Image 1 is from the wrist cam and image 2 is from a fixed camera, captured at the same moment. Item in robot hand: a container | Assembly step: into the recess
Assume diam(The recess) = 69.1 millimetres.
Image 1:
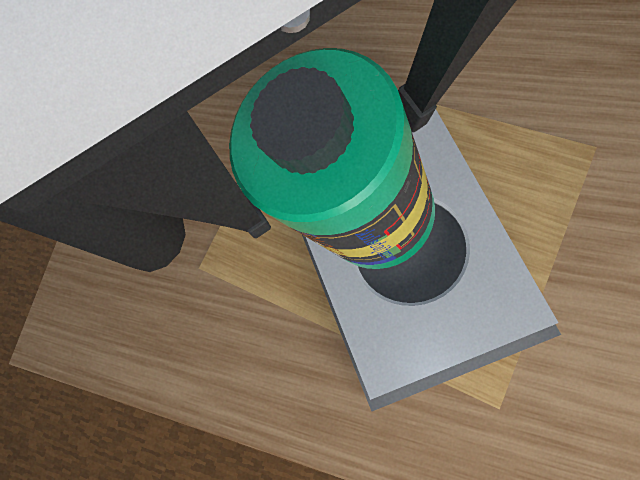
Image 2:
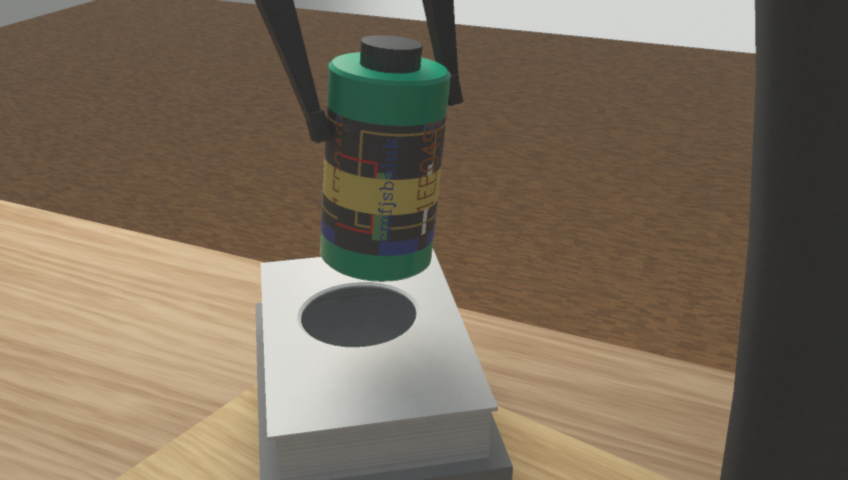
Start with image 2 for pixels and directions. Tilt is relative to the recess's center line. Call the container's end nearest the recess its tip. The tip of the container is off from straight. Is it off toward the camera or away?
toward

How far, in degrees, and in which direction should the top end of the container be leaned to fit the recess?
6.3° to the left

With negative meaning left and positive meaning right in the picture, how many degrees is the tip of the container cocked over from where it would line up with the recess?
-6.3°

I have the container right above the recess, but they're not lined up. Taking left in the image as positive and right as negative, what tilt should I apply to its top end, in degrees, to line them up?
6.3°

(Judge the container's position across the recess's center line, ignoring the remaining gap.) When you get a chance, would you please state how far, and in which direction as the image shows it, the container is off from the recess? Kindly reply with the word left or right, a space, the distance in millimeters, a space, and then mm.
right 11.5 mm

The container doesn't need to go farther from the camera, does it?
Yes, it does.

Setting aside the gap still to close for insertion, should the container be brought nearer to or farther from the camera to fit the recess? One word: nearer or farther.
farther
